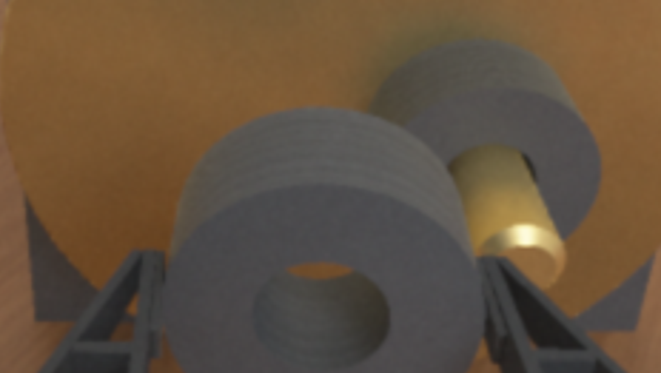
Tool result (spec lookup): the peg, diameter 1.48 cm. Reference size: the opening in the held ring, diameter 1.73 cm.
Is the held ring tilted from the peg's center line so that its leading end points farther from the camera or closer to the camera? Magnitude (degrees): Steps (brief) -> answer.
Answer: If it were straight, the held ring would be seen about 39° from end-on
It's seen about 37° from end-on
Its tail end leans 39 - 37 = 2° closer to the camera, so its leading end points farther from the camera
=> farther, 2 degrees
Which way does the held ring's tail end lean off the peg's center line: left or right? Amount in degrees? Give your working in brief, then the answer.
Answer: Leading end at [318, 229]
10 mm back along its center line: [319, 275]
If it were straight, that would be at [325, 277]
The difference has a component of 4.4 px left
At about 7.55 px/mm, that's 4.4 / 7.55 = 0.6 mm
Its tail end leans asin(0.6 / 10) = 3° that way, so its leading end points right
=> left, 3 degrees
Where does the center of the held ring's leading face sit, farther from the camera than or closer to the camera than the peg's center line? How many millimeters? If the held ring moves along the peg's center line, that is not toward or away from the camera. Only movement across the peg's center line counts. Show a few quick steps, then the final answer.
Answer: Leading end at [318, 229], peg at [522, 271]
Gap along the axis ≈ 12.4 mm
Pushed straight on, it lands at [311, 178]
Its miss has a component of 138.6 px closer to the camera
Scale that way ≈ 5.13 px/mm
Offset = 138.6 / 5.13 = 27.0 mm
=> closer, 27.0 mm
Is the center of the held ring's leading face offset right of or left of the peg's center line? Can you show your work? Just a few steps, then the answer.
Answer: Leading end at [318, 229], peg at [522, 271]
Gap along the axis ≈ 12.4 mm
Pushed straight on, it lands at [311, 178]
Its miss has a component of 178.3 px left
Scale that way ≈ 6.51 px/mm
Offset = 178.3 / 6.51 = 27.4 mm
=> left
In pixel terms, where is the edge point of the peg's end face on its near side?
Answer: [516, 245]
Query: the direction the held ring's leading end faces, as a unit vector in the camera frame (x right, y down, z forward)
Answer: [0.08, -0.42, 0.90]
